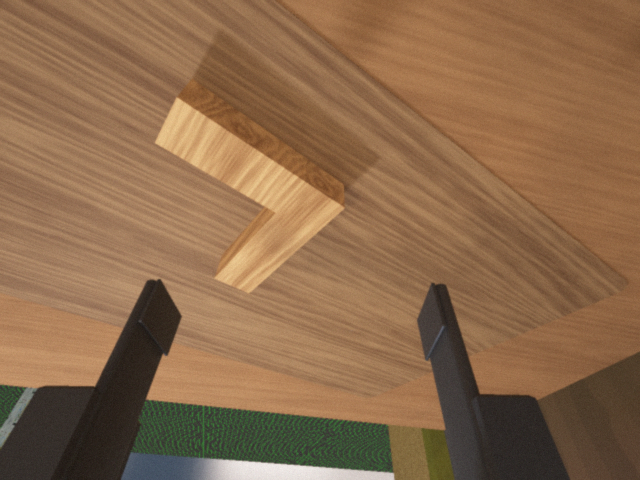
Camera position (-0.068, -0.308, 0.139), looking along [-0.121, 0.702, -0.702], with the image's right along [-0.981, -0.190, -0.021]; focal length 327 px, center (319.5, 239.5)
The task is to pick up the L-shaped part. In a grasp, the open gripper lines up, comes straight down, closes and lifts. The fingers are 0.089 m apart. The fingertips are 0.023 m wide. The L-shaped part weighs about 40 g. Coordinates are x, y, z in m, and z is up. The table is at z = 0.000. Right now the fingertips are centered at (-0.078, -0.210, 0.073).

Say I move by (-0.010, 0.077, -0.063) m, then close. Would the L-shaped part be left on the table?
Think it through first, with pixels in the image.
Open fingertips: (234, 286) and (369, 288)
Their height above the table: 0.010 m
Way in: clear.
The fingers overlap it by 0.009 m from their tips.
They meet a corner or a slope.
That's too steep for friction to hold.
Answer: Yes.

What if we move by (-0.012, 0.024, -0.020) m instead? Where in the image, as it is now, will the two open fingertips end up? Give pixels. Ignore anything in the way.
(221, 294) and (417, 297)

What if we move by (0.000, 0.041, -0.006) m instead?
(188, 337) and (383, 340)

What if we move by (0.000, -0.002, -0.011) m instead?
(181, 271) and (419, 275)
